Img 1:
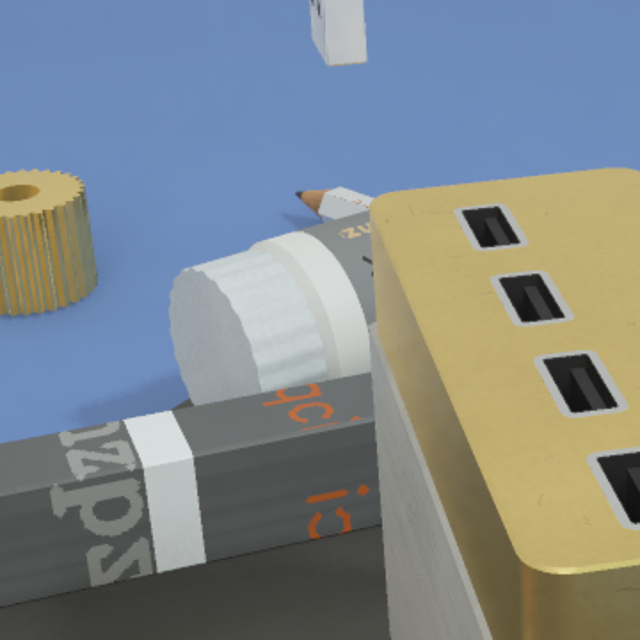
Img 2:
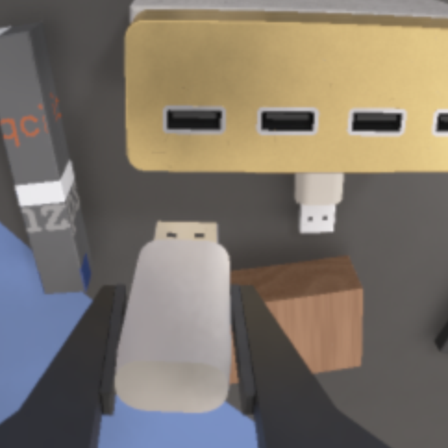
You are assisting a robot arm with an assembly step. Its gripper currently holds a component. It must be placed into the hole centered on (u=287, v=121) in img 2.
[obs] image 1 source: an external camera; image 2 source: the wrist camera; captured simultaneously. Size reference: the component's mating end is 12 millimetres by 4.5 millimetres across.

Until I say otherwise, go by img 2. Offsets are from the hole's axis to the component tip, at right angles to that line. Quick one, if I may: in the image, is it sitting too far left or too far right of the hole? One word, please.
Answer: left

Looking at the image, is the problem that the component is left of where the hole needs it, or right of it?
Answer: It's left of it.

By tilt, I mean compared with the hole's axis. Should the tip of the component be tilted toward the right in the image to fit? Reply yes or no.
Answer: no

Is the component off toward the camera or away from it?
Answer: away
